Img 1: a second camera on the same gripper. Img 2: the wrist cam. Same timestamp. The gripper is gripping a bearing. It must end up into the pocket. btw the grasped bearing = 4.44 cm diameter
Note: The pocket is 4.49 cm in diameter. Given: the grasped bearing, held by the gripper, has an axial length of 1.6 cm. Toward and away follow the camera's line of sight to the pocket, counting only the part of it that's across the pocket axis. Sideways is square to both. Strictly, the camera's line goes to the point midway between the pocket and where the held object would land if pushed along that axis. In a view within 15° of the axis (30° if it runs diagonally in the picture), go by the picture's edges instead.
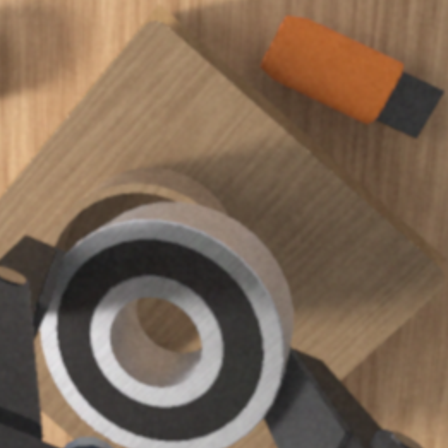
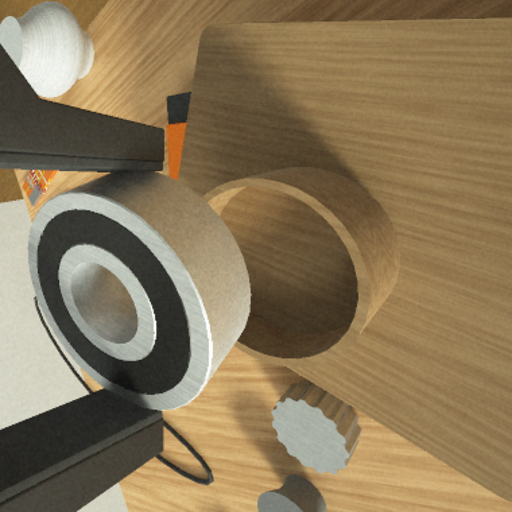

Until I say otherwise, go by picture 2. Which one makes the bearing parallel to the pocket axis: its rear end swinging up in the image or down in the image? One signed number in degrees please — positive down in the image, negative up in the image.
-11
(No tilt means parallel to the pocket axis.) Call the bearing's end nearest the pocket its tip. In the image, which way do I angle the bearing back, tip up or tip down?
Tip down
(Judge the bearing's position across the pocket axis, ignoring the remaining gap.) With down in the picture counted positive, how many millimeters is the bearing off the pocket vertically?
-12.1 mm
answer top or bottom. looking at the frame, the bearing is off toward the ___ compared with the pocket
top
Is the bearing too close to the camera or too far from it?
Too far
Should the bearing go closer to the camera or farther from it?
Closer
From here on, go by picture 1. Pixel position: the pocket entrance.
(137, 282)
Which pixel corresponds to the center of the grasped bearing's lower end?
(177, 312)
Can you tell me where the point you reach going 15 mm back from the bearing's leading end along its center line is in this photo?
(156, 341)
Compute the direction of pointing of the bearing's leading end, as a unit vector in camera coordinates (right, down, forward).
[0.33, -0.21, 0.92]
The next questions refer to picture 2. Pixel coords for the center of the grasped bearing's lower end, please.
(149, 266)
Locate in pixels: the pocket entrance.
(257, 271)
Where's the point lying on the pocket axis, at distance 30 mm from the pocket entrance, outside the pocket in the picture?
(189, 312)
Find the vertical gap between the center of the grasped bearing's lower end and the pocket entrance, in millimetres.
31.8 mm
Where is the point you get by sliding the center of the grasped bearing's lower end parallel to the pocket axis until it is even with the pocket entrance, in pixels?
(225, 234)
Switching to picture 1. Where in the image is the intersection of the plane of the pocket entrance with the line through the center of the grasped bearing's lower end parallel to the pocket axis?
(186, 268)
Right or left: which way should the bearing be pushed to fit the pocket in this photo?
It should be pushed to the left.
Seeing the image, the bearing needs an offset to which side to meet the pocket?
The left
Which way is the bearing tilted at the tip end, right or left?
Right
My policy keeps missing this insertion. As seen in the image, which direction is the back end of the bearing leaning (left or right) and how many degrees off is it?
Left, 10 degrees
